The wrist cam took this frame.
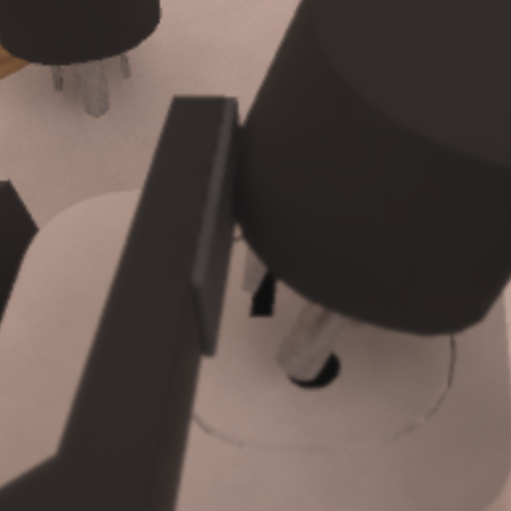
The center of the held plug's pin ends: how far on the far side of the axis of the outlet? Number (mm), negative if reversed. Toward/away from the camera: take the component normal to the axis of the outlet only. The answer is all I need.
-3

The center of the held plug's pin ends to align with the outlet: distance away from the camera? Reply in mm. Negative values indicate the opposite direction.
3

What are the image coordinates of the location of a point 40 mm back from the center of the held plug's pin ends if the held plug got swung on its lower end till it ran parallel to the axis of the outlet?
(274, 17)

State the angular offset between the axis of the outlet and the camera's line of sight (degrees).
42 deg

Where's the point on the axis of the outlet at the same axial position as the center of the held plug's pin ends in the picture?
(315, 305)

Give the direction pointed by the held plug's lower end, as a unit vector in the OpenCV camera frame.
[-0.42, 0.75, 0.51]

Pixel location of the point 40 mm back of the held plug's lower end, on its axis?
(462, 38)

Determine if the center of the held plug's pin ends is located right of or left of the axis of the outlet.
Left

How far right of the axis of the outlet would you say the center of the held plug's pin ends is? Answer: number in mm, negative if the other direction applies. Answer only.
-2

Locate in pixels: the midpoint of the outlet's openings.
(316, 326)

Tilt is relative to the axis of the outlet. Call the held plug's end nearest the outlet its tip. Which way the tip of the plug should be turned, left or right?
It should be turned to the right.

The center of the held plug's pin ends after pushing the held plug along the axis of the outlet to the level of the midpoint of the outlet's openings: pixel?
(301, 344)

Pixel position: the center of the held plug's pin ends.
(299, 324)

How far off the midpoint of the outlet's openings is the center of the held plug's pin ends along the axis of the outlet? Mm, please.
3 mm
